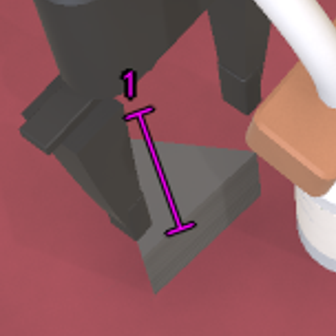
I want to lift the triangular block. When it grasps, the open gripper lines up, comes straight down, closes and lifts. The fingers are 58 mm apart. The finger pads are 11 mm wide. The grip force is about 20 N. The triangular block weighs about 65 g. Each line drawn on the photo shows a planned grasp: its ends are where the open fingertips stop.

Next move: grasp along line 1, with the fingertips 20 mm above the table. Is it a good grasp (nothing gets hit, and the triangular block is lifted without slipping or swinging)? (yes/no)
no
